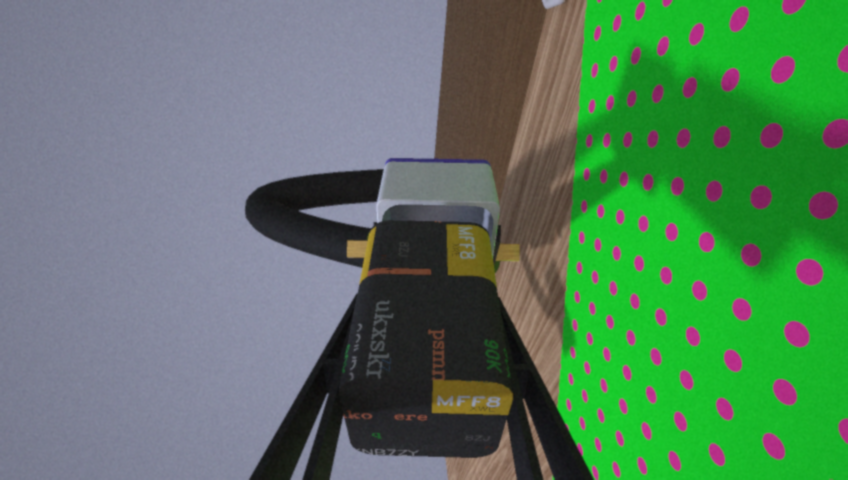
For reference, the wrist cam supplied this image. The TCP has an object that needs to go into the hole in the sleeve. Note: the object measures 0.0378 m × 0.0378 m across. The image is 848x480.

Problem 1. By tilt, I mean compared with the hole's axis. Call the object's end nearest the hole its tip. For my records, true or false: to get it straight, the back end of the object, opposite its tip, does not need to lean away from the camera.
True

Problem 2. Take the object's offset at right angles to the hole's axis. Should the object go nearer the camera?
No

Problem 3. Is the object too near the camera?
Yes

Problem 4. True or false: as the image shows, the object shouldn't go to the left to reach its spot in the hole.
True

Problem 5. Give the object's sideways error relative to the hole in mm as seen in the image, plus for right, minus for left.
-3 mm
